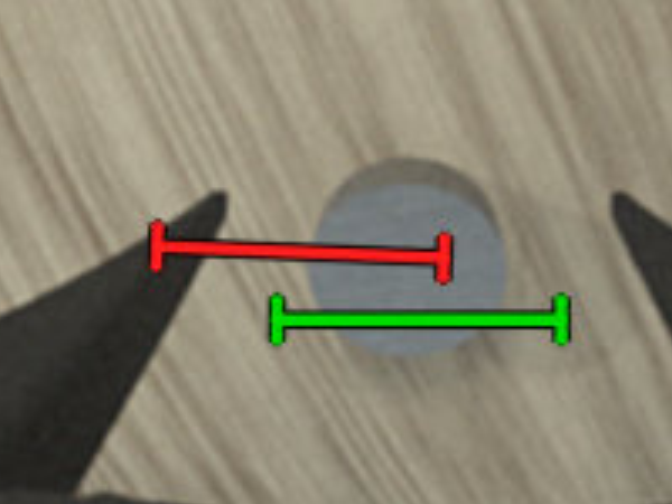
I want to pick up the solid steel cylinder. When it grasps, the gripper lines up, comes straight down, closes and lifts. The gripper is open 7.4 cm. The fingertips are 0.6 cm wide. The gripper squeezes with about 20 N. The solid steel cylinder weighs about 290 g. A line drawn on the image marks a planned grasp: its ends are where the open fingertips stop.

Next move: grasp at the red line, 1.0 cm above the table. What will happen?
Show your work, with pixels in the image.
Open fingertips: (157, 246) and (443, 258)
Way in: a finger hits the solid steel cylinder at (454, 268).
Answer: A finger hits the solid steel cylinder on the way in.
